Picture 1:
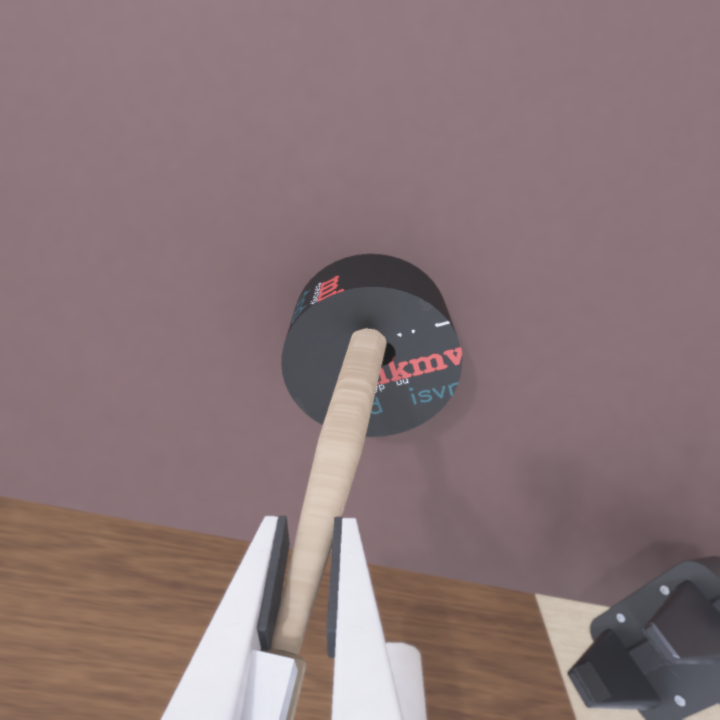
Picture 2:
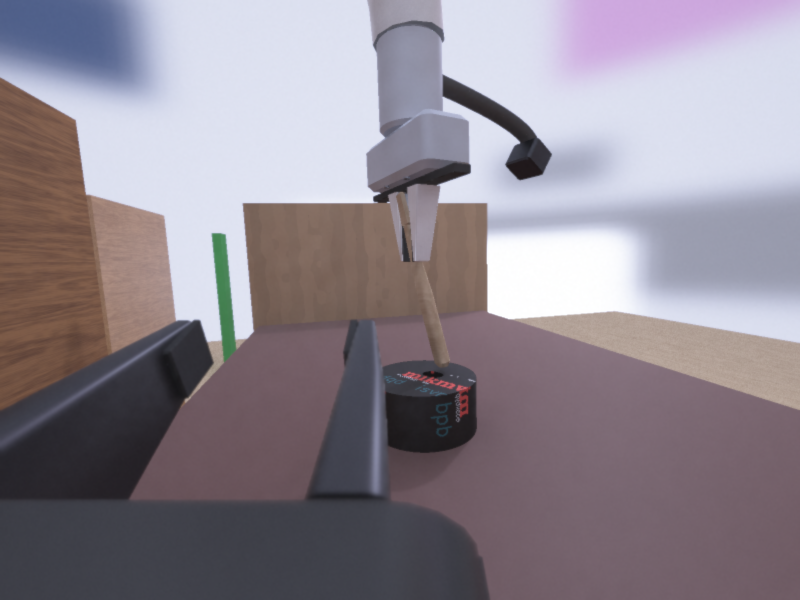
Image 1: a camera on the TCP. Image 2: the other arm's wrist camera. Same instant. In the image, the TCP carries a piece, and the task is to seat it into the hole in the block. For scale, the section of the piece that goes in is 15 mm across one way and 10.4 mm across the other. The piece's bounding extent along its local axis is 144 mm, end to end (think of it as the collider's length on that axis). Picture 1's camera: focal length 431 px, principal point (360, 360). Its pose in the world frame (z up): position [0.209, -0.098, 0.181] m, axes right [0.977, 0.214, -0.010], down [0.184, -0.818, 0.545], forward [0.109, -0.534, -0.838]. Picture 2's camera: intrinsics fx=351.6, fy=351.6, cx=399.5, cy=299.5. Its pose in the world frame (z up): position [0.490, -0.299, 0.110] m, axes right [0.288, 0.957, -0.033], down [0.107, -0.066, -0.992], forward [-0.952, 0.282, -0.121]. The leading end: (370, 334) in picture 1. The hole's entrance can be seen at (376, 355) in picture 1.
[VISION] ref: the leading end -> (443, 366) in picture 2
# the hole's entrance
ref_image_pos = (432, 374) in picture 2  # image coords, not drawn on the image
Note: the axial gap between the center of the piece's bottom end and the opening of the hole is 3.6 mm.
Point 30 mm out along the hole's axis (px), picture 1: (378, 395)
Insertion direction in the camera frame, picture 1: [0.01, -0.55, 0.84]
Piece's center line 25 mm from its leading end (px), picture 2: (435, 336)
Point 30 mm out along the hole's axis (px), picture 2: (432, 337)
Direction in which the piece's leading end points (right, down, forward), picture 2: [0.25, 0.97, 0.04]
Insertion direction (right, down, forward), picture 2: [0.03, 0.99, 0.12]
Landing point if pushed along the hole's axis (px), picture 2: (443, 370)
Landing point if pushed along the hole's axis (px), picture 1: (370, 330)
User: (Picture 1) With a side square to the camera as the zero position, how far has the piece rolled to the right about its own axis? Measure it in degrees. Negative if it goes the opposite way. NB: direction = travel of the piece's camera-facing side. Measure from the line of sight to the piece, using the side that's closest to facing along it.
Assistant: -10.5
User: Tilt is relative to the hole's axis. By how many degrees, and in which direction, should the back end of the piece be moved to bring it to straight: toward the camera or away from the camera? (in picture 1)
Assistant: 8.7°, toward the camera
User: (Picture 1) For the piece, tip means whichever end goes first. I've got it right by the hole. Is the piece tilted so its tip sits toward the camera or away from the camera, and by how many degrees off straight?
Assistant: Tip toward the camera, 8.7°
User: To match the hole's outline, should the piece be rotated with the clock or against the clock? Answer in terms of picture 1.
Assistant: against
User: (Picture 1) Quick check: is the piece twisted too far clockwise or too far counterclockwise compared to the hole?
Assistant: clockwise
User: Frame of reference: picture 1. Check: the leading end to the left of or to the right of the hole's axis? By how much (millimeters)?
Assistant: 2.4 mm left
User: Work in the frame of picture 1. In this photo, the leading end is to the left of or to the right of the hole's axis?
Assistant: Left
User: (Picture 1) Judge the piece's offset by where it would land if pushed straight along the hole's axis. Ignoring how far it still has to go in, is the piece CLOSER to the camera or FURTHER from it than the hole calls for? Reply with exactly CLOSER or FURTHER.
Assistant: CLOSER
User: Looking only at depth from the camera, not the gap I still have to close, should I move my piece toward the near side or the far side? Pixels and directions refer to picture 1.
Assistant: Toward the far side.
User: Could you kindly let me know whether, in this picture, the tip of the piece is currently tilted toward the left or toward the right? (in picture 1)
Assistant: The tip is tilted toward the right.
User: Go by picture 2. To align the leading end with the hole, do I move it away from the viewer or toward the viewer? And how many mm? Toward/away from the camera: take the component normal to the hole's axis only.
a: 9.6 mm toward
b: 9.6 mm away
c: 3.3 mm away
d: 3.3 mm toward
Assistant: a
